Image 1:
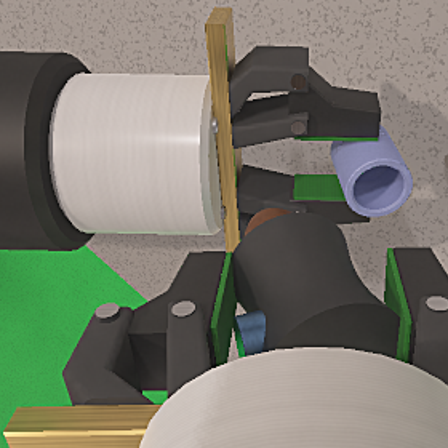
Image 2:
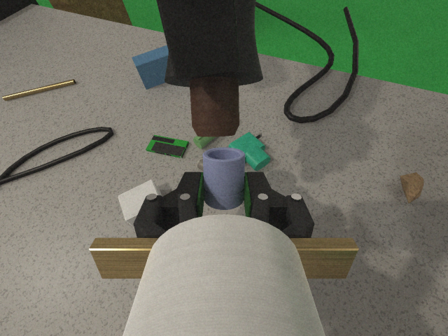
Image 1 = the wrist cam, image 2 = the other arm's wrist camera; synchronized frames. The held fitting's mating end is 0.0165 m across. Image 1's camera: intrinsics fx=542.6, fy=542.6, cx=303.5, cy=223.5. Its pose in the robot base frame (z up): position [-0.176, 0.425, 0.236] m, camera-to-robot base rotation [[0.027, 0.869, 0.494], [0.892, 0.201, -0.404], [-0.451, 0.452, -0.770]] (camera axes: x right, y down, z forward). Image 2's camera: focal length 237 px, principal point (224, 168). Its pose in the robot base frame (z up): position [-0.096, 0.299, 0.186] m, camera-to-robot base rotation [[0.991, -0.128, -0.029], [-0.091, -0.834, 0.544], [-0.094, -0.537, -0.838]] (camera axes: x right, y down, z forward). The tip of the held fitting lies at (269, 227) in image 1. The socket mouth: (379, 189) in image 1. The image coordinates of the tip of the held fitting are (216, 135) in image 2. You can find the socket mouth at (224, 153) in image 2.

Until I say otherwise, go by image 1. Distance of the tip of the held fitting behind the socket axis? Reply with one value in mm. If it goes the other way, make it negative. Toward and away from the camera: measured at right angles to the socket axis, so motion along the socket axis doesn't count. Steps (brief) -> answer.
Image 1: tip at (269, 227), socket at (379, 189)
Image 2: tip at (216, 135), socket at (224, 153)
Let g be the gap along the axis, d the offset away from image 1's camera, and s the offset to the right in image 1
s ≈ -34.9 mm
In image 1 it looks -3.2 mm out along the axis: 0.6 g + 0.79 d + 0.13 s = -3.2
In image 2 it looks 6.3 mm out along the axis: 0.95 g + 0.09 d + 0.31 s = 6.3
Solving: g = 19.2 mm, d = -12.9 mm
Answer: -12.9
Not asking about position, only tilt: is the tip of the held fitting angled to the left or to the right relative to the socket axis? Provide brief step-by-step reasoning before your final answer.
Tip at (269, 227)
30 mm back along its center line: (303, 295)
If it were straight, that would be at (280, 302)
The difference has a component of 23.5 px to the right
At about 4.15 px/mm, that's 23.5 / 4.15 = 5.7 mm
Its rear end leans asin(5.7 / 30) = 11° that way, so its tip points to the left
Answer: Left
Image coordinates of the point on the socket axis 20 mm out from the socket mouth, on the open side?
(396, 226)
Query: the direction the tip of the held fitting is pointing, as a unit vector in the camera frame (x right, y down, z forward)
[-0.32, -0.54, 0.77]
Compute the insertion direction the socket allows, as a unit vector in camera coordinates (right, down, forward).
[-0.14, -0.59, 0.79]
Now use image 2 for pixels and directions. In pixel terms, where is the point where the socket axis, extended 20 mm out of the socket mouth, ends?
(224, 115)
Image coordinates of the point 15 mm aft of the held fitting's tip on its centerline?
(214, 90)
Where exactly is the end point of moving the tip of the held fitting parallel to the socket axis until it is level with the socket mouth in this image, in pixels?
(216, 184)
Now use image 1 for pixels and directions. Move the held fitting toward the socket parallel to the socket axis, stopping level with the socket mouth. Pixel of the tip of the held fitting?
(264, 190)
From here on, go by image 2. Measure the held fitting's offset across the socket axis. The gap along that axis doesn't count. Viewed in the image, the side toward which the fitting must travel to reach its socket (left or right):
Right
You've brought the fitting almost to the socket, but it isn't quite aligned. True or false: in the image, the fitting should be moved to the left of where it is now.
False
